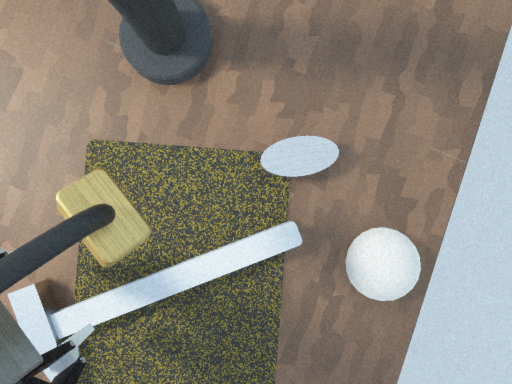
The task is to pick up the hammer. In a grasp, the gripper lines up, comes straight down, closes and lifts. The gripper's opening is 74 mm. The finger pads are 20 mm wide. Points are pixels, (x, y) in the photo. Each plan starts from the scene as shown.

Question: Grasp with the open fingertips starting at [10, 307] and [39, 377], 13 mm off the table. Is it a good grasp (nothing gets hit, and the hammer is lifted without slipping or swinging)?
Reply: No.

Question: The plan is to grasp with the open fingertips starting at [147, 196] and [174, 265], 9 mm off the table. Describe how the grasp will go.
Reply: A finger hits the hammer on the way in.

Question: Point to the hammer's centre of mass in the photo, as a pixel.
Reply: [62, 319]
